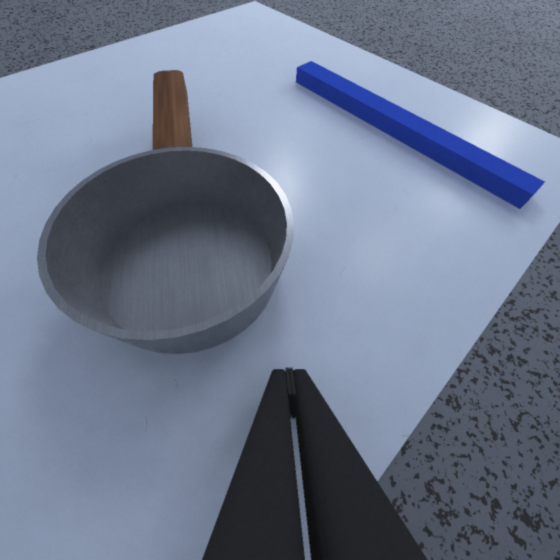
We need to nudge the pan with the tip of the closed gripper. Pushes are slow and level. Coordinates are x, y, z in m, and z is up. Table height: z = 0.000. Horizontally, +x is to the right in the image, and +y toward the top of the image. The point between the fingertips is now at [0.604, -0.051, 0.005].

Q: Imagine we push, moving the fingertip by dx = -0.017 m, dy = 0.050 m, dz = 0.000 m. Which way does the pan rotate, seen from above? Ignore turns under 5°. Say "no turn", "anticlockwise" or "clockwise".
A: anticlockwise

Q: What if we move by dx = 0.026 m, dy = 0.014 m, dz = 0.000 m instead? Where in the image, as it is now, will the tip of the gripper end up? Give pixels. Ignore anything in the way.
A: [339, 351]

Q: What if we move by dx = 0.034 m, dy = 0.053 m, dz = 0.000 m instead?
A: [346, 284]

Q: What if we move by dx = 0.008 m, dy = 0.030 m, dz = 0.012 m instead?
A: [304, 312]
